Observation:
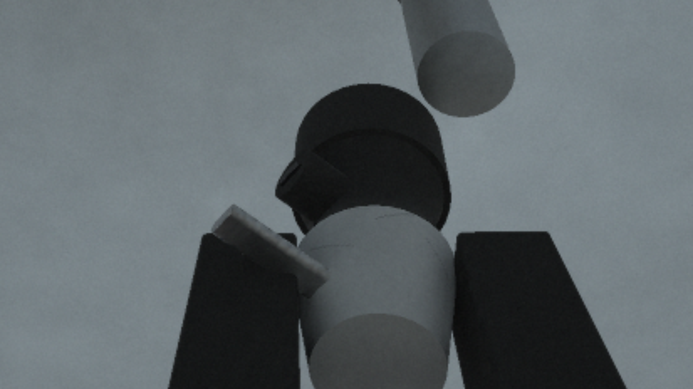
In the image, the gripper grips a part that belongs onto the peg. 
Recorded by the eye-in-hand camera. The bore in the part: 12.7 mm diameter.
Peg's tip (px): (466, 74)
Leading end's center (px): (368, 147)
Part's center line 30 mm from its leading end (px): (375, 312)
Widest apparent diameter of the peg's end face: 99 px
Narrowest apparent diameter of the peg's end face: 85 px
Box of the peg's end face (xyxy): [417, 30, 515, 117]
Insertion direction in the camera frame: [0.01, -0.41, 0.91]
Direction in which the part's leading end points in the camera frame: [0.04, -0.37, 0.93]
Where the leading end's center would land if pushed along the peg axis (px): (366, 134)
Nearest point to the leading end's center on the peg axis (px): (470, 87)
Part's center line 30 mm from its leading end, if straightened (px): (386, 324)
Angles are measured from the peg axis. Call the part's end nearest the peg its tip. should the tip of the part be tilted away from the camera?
no
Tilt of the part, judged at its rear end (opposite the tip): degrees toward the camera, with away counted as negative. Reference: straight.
3°
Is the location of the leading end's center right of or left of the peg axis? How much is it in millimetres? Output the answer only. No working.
Left, 13 mm
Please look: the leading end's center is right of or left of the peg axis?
Left
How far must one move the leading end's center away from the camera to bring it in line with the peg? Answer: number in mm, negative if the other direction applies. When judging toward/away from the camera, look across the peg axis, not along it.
-6
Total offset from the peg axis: 14 mm
